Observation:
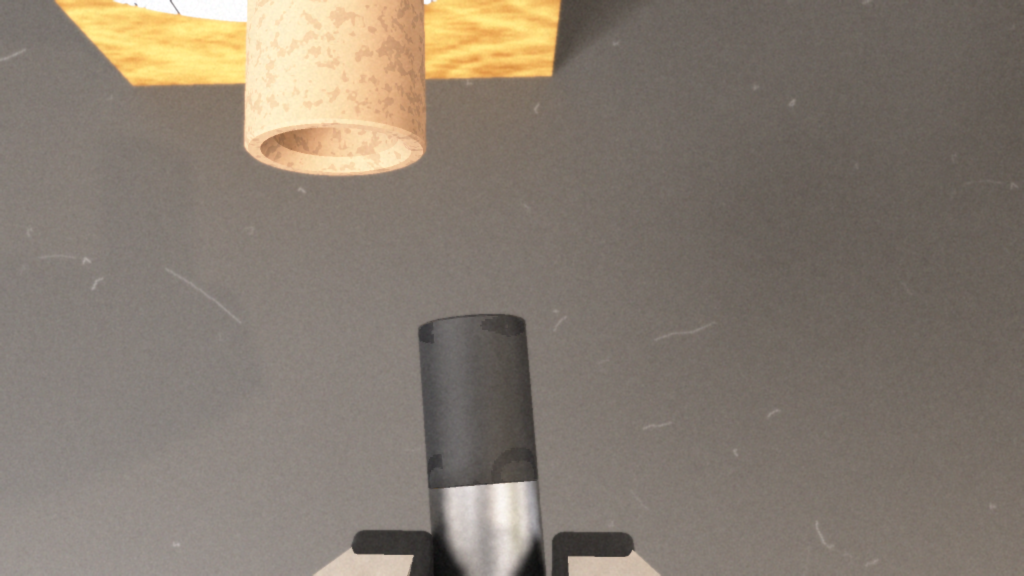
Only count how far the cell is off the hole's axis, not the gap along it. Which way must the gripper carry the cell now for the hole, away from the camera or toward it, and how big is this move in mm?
Toward the camera, 14.1 mm.
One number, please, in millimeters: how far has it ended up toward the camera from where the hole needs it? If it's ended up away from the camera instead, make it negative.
-14.1 mm
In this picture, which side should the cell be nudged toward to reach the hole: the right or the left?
It should be nudged toward the left.
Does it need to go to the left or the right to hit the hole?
left
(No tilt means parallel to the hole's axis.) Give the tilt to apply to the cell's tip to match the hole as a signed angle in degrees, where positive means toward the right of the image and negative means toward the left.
+3.0°
